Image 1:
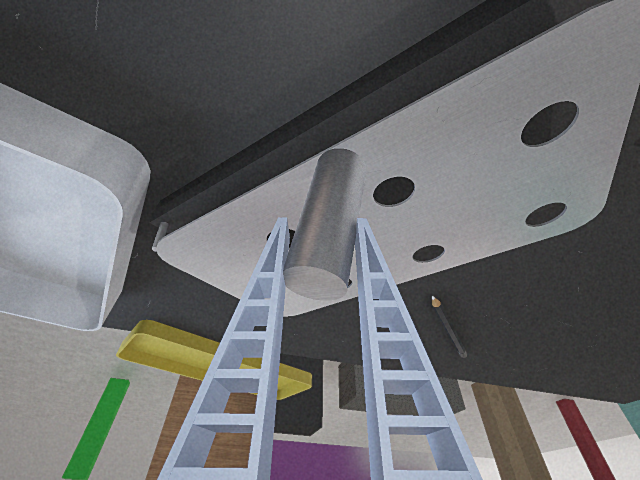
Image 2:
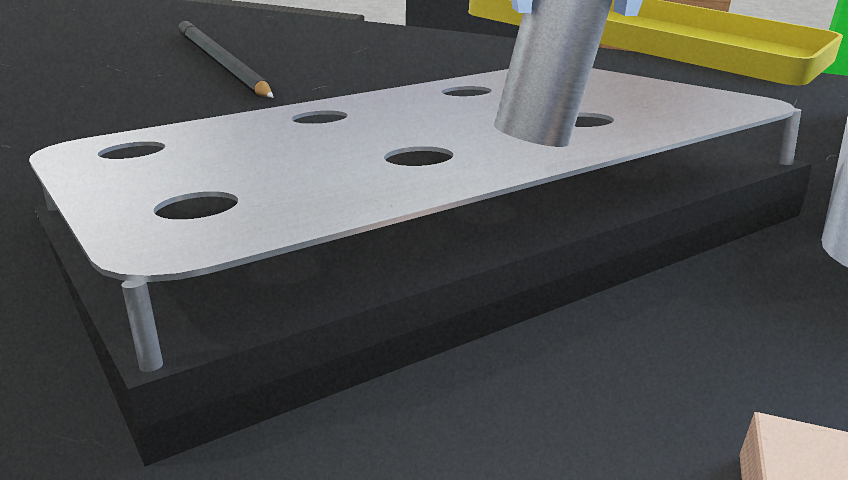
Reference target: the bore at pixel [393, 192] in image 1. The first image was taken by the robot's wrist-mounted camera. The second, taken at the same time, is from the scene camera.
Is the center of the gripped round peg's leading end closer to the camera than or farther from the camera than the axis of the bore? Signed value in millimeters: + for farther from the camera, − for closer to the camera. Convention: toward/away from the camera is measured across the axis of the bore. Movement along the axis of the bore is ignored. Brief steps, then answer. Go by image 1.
Image 1: tip at [341, 169], bore at [393, 192]
Image 2: tip at [531, 134], bore at [418, 155]
Let g be the gap along the axis, d the offset away from image 1's camera, and s the offset to the right in image 1
s ≈ -21.0 mm
In image 1 it looks -16.0 mm out along the axis: 0.73 g + 0.68 d + 0.06 s = -16.0
In image 2 it looks 4.6 mm out along the axis: 0.96 g + 0.26 d - 0.09 s = 4.6
Solving: g = 12.3 mm, d = -34.8 mm
Answer: -34.8
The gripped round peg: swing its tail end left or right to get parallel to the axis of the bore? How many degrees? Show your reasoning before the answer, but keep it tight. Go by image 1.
Tip at [341, 169]
50 mm back along its center line: [317, 269]
If it were straight, that would be at [357, 271]
The difference has a component of 37.5 px left
At about 3.06 px/mm, that's 37.5 / 3.06 = 12.3 mm
Its tail end leans asin(12.3 / 50) = 14° that way, so its tip points right
Answer: 14° right
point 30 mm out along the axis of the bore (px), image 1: [407, 238]
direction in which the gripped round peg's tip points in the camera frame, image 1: [0.20, -0.79, 0.58]
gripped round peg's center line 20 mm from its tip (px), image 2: [551, 61]
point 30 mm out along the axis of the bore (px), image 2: [414, 58]
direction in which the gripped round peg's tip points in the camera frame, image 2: [-0.22, 0.91, 0.36]
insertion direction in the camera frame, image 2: [0.04, 0.92, 0.38]
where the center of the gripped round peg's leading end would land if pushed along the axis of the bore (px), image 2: [530, 177]
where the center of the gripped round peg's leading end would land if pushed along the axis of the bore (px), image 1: [338, 151]
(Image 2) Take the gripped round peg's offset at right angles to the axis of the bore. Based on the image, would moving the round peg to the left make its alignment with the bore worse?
No
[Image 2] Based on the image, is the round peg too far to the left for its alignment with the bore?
No
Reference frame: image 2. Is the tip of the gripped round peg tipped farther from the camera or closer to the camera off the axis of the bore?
closer
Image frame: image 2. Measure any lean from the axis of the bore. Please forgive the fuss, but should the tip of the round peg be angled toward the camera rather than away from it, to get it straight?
No
